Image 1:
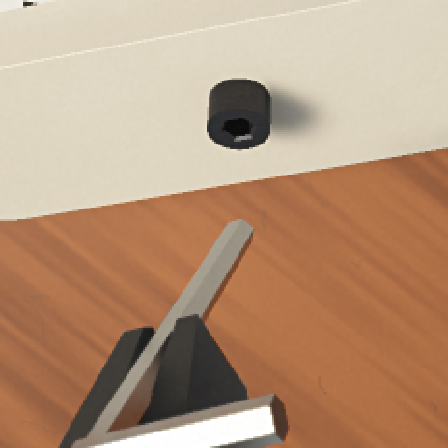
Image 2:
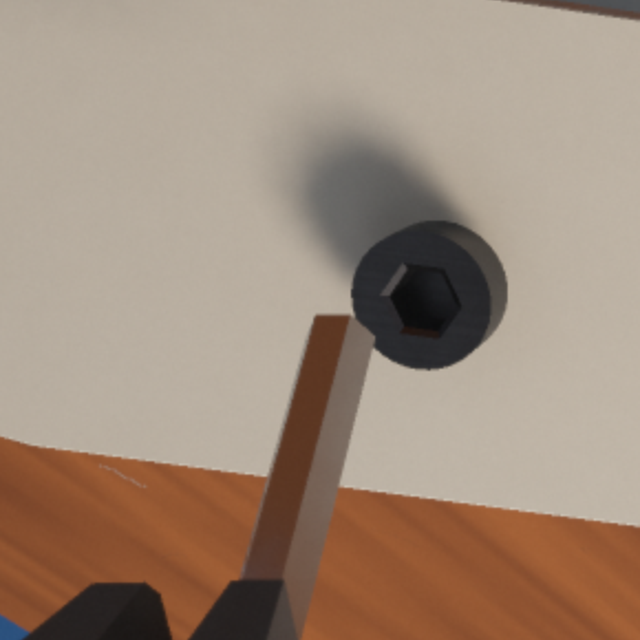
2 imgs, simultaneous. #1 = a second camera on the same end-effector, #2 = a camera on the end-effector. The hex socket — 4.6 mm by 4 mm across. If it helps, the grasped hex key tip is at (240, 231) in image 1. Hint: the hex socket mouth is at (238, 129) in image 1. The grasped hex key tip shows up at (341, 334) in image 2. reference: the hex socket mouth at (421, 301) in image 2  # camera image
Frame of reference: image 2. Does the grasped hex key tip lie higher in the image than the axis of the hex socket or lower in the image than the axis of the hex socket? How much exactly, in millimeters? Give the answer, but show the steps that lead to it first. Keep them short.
Tip at (341, 334), hex socket at (421, 301)
Gap along the axis ≈ 17.8 mm
Pushed straight in, it lands at (412, 289)
Its miss has a component of 11.7 px toward the top of the picture
Scale that way ≈ 14.68 px/mm
Offset = 11.7 / 14.68 = 0.8 mm
So: Higher, 0.8 mm
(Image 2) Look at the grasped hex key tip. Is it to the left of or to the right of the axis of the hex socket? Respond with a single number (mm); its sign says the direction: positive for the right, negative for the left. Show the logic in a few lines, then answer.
Tip at (341, 334), hex socket at (421, 301)
Gap along the axis ≈ 17.8 mm
Pushed straight in, it lands at (412, 289)
Its miss has a component of 7.8 px to the left
Scale that way ≈ 14.61 px/mm
Offset = 7.8 / 14.61 = 0.5 mm
So: -0.5
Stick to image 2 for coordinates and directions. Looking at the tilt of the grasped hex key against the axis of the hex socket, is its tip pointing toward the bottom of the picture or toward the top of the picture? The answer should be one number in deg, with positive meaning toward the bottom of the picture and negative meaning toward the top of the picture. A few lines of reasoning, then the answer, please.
Tip at (341, 334)
10 mm back along its center line: (309, 457)
If it were straight, that would be at (291, 365)
The difference has a component of 98.2 px toward the bottom of the picture
At about 17.74 px/mm, that's 98.2 / 17.74 = 5.5 mm
Its rear end leans asin(5.5 / 10) = 33° that way, so its tip points toward the top of the picture
So: -33
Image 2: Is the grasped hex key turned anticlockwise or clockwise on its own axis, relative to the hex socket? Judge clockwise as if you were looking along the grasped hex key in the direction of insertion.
Anticlockwise
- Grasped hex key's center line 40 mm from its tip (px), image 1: (141, 390)
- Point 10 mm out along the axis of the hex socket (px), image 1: (236, 183)
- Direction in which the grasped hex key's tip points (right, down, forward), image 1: [0.16, -0.26, 0.95]
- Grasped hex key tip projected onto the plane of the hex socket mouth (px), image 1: (244, 131)
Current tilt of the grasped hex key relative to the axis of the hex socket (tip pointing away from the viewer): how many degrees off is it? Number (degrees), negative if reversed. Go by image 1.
31
